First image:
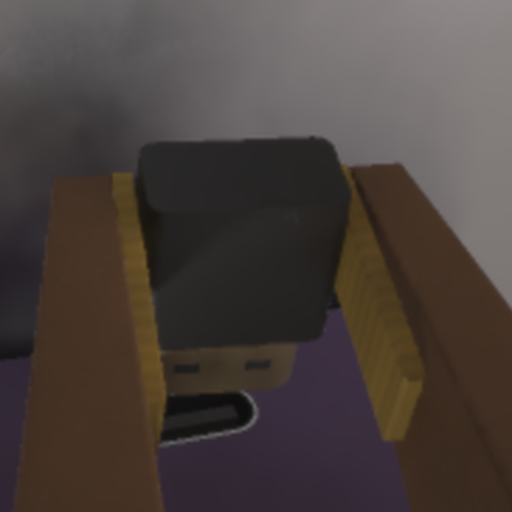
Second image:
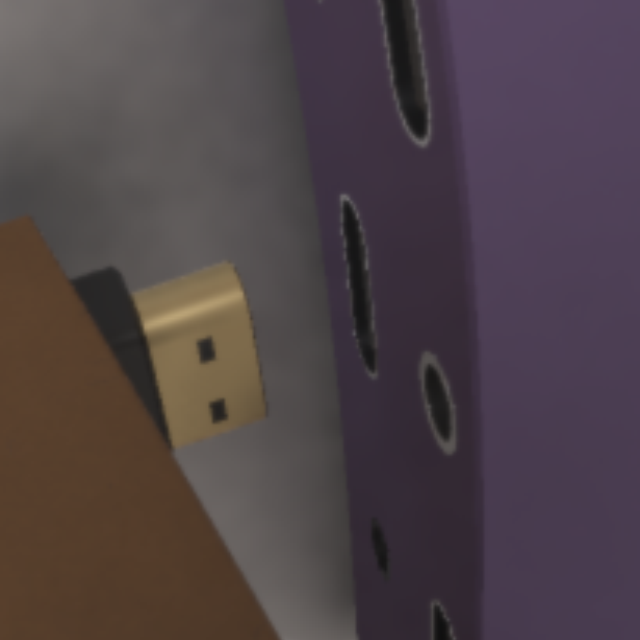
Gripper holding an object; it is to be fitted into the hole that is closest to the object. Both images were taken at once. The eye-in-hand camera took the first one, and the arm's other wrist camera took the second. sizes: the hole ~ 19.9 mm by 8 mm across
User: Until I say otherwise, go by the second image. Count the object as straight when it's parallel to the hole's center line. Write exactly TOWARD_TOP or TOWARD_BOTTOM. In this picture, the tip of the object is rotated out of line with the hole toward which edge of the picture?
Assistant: TOWARD_TOP

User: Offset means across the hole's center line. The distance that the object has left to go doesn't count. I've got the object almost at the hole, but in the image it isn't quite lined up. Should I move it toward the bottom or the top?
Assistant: top

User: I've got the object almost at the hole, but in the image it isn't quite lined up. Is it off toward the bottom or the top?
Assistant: bottom

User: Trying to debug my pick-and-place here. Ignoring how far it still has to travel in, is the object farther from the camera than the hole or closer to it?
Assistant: Closer

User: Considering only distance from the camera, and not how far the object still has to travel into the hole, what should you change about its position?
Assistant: Move it farther from the camera
